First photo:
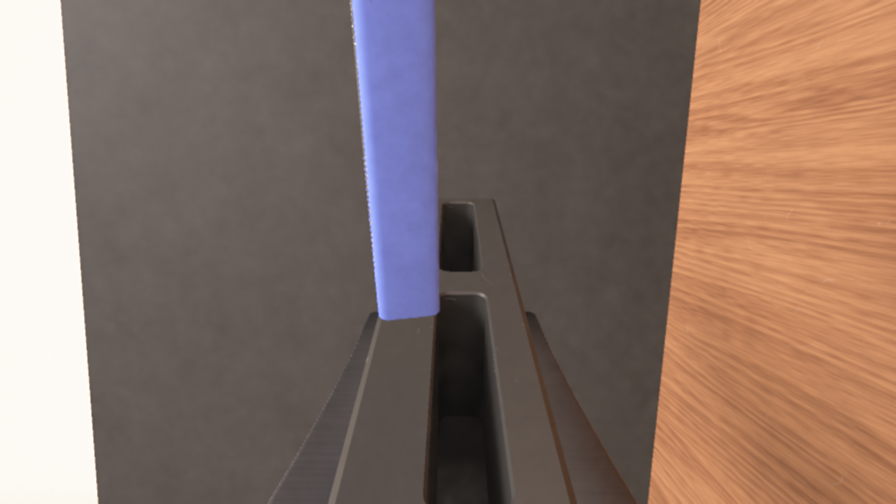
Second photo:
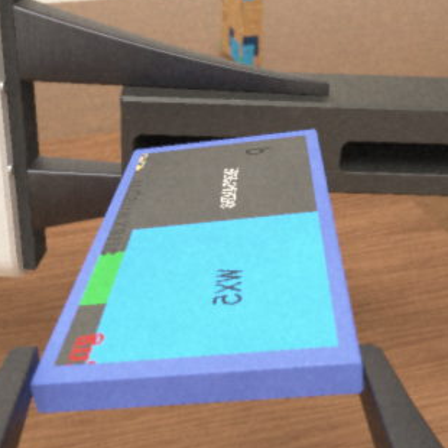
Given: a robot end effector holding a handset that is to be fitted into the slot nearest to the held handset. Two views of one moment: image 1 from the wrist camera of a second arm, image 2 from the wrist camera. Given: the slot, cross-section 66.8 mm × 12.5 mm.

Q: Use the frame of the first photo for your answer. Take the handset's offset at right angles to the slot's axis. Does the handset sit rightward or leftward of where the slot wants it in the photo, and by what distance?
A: Leftward, 13 mm

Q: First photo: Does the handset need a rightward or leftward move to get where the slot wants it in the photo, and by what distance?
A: Rightward, 13 mm

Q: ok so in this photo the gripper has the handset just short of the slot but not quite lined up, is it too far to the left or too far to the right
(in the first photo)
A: too far to the left

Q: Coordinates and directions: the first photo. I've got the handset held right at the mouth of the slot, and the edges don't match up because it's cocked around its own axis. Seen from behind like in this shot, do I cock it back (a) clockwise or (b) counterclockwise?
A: a

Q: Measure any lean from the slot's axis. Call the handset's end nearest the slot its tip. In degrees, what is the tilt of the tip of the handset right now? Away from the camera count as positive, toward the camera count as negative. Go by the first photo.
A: +5°

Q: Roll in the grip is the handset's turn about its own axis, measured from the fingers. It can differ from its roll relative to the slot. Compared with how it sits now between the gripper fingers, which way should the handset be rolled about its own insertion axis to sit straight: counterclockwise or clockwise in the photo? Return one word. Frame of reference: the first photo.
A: clockwise

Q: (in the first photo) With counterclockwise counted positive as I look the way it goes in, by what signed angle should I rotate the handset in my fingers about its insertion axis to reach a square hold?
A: -8°

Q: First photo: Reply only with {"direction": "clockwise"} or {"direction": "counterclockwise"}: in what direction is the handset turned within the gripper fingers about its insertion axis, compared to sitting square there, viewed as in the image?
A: {"direction": "counterclockwise"}
